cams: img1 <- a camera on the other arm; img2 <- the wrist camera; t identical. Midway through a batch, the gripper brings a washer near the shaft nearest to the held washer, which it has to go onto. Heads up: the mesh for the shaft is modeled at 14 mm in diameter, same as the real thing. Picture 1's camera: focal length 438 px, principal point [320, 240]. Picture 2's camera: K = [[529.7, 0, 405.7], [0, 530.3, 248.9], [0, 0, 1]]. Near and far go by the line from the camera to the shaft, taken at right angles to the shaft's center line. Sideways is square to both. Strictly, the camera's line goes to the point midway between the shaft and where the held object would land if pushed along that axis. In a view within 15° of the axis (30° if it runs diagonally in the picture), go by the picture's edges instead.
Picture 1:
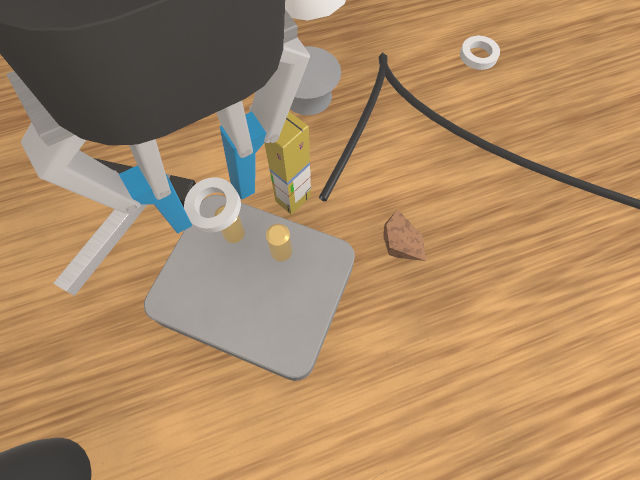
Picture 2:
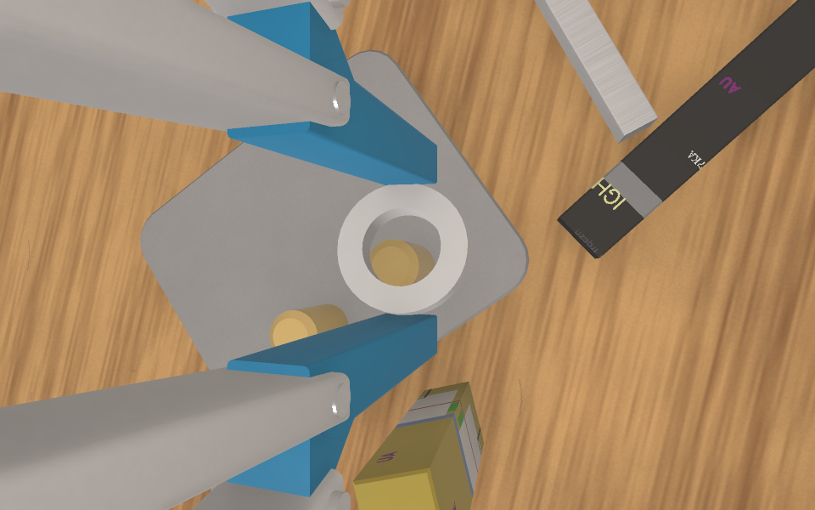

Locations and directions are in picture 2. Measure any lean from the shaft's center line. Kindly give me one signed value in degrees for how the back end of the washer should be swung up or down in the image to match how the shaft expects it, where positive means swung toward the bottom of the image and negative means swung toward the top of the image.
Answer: +10°
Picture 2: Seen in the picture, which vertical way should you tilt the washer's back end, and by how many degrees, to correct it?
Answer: Down, 10°
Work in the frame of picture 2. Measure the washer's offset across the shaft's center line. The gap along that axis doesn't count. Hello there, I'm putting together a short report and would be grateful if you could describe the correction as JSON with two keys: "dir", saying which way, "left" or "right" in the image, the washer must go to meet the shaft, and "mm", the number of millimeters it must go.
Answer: {"dir": "left", "mm": 5.0}
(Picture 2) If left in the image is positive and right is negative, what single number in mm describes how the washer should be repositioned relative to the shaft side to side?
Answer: +5.0 mm
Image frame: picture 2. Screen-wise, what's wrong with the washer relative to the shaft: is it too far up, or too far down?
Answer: It's too far up on the screen.
